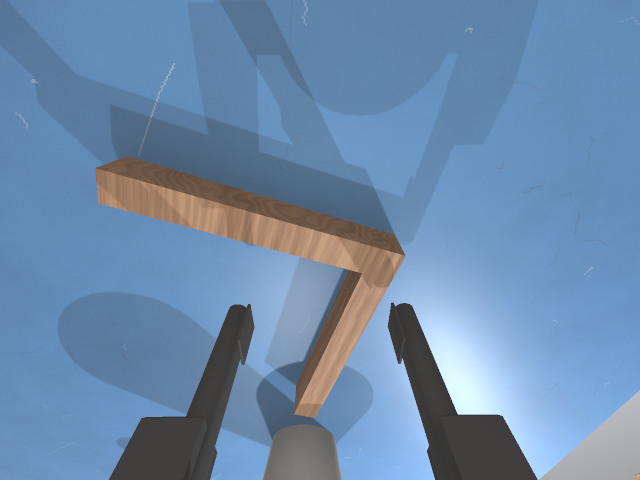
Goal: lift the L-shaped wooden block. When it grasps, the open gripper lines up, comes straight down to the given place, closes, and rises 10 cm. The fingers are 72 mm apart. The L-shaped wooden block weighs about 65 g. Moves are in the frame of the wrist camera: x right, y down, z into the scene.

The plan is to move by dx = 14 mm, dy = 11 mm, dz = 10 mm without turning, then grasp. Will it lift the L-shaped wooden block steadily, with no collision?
No.
